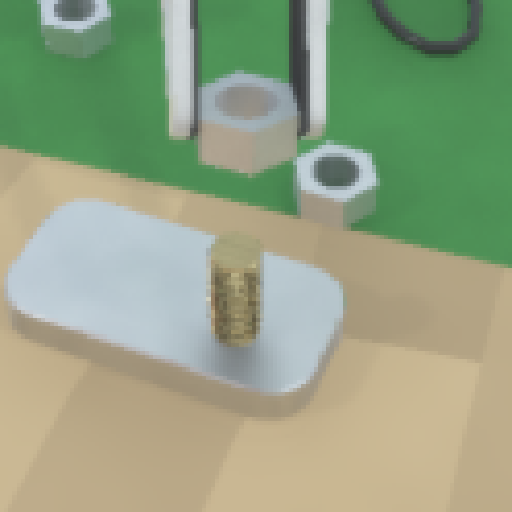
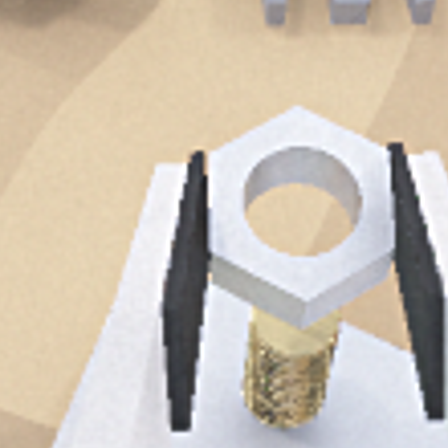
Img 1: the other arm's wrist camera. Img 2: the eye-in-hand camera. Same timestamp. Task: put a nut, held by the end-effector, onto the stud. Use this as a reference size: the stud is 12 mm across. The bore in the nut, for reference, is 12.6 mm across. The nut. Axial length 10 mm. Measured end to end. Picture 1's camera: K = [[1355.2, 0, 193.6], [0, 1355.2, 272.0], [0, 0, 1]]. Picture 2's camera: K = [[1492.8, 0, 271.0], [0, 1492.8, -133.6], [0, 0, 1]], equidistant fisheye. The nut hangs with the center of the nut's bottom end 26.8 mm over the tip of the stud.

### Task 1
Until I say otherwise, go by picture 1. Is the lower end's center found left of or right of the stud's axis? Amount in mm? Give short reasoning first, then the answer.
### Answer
Lower end at (245, 144), stud at (235, 250)
Gap along the axis ≈ 26.8 mm
Pushed straight on, it lands at (243, 237)
Its miss has a component of 7.7 px right
Scale that way ≈ 4.67 px/mm
Offset = 7.7 / 4.67 = 1.6 mm
So: right, 1.6 mm
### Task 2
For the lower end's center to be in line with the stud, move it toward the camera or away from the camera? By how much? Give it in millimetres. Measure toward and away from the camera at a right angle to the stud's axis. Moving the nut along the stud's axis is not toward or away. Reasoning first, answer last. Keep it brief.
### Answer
Picture 1: lower end at (245, 144), stud at (235, 250)
Picture 2: lower end at (296, 235), stud at (296, 313)
Let g be the gap along the axis, d the offset away from picture 1's camera, and s the offset to the right in picture 1
s ≈ 1.6 mm
In picture 1 it looks 21.2 mm out along the axis: 0.69 g + 0.73 d = 21.2
In picture 2 it looks 8.6 mm out along the axis: 0.45 g - 0.89 d - 0.06 s = 8.6
Solving: g = 26.8 mm, d = 3.8 mm
So: toward, 3.8 mm
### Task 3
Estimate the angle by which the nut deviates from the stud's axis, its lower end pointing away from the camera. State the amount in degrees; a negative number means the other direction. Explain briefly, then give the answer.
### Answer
If it were straight, the nut would be seen about 48° from end-on
It's seen about 56° from end-on
Its rear end leans 56 - 48 = 8° away from the camera, so its lower end points toward the camera
So: -8
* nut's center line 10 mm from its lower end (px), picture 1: (246, 102)
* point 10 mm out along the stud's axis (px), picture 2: (302, 277)
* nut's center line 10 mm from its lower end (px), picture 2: (301, 201)
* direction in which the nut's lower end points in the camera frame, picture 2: [-0.04, 0.58, 0.82]
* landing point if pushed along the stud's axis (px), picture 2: (281, 338)
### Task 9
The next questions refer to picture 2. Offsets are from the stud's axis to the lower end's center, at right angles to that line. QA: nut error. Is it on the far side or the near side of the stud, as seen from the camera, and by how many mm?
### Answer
Near side, 3.8 mm
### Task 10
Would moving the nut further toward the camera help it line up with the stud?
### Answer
No
